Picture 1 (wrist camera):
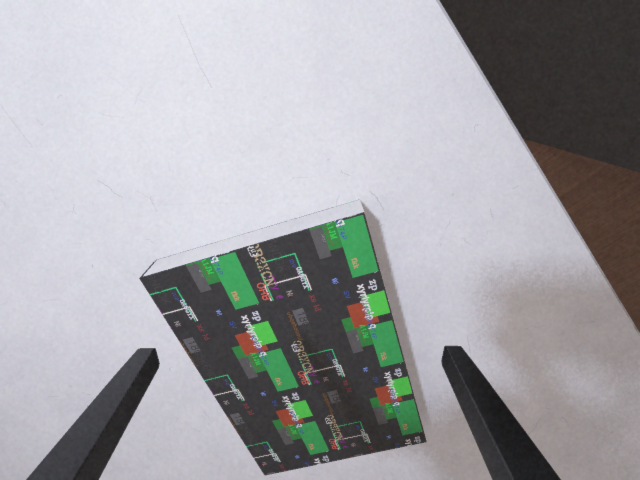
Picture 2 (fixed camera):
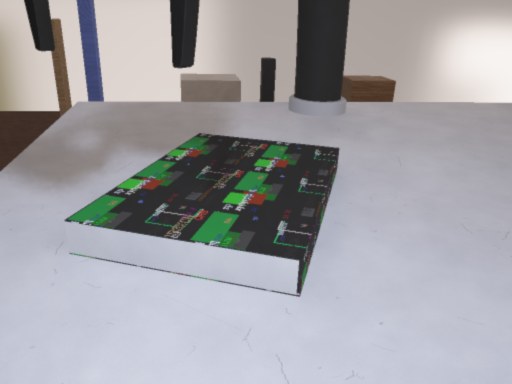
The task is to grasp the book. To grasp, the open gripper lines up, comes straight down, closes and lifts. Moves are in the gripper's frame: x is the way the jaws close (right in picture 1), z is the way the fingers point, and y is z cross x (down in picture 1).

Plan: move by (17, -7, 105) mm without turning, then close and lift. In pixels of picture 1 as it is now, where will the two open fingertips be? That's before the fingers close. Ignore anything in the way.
(256, 218) and (413, 218)

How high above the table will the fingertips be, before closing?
12 mm

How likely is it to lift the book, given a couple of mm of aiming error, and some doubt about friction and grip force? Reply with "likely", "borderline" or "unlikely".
unlikely
